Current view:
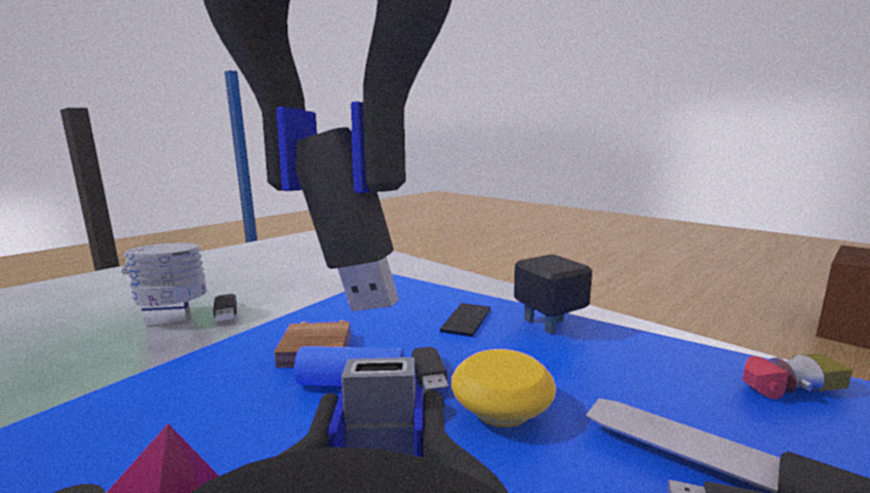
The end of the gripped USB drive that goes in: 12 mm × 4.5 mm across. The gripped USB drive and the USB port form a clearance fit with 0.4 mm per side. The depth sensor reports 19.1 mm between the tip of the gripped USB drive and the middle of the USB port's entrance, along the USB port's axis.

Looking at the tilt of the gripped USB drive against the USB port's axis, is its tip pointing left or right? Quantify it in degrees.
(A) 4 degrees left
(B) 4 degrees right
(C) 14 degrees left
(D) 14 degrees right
D
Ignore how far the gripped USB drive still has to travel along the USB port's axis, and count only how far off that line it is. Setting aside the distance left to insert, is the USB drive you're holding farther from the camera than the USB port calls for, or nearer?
Nearer
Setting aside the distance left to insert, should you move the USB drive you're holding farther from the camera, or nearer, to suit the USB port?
Farther
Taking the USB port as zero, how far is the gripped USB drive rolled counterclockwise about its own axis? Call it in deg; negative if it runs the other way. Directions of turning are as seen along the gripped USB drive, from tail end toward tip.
-24
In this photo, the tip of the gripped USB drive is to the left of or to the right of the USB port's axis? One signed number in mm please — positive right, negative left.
-0.5
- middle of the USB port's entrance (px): (379, 366)
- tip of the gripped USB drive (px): (375, 306)
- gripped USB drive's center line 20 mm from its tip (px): (351, 229)
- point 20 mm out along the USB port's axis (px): (376, 295)
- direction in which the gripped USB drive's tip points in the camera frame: [0.26, 0.95, 0.19]
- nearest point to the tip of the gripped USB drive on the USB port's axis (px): (376, 298)
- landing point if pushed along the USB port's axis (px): (377, 377)
